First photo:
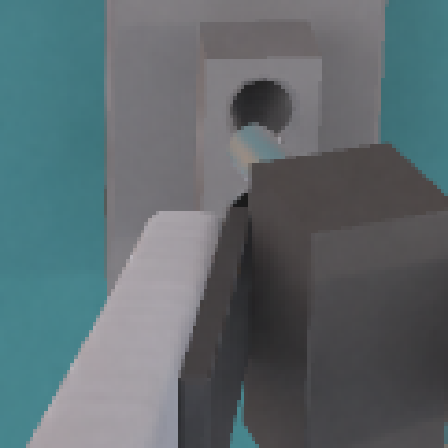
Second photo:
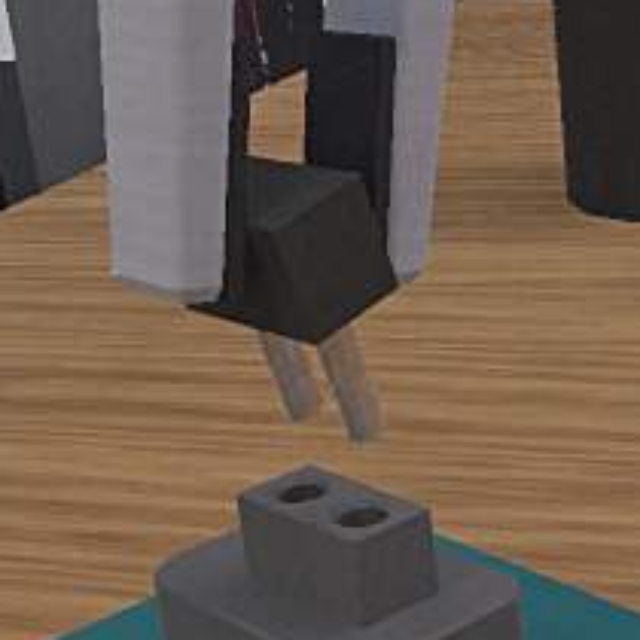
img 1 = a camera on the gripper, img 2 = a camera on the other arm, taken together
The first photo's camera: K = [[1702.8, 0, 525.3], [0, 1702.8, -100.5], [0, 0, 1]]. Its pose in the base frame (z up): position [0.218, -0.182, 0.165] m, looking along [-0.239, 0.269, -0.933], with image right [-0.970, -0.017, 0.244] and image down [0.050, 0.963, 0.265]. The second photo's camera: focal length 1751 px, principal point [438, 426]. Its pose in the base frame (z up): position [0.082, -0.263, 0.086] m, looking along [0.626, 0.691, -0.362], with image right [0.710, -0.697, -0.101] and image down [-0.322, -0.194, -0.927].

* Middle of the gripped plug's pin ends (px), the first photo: [249, 204]
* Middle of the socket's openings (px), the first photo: [261, 166]
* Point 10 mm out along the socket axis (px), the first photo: [271, 208]
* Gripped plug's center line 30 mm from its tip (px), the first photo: [374, 352]
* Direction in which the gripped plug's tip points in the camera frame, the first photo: [-0.48, -0.26, 0.84]
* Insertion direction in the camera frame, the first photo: [-0.24, -0.27, 0.93]
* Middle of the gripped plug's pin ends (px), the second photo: [336, 419]
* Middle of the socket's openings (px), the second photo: [330, 501]
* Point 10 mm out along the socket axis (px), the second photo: [320, 425]
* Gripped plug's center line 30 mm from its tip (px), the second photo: [252, 199]
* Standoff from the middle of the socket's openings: 10 mm
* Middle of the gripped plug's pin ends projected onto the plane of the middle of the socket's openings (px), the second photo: [347, 496]
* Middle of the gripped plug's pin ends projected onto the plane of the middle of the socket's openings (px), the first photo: [240, 161]

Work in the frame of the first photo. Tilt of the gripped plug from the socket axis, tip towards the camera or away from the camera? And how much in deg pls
Towards, 3°

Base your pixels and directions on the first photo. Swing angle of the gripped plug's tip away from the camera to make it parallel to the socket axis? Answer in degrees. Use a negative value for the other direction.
3

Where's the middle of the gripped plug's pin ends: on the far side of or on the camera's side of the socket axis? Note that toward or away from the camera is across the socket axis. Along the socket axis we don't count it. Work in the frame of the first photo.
Camera's side

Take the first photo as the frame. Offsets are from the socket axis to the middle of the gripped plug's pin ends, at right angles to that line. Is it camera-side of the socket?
Yes.

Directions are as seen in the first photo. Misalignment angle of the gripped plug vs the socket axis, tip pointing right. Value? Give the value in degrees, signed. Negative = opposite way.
-14

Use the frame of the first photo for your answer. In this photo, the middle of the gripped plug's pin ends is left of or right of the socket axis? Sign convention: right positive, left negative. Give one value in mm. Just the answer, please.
-2

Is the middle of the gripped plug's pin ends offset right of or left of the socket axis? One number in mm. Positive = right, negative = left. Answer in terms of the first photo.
-2
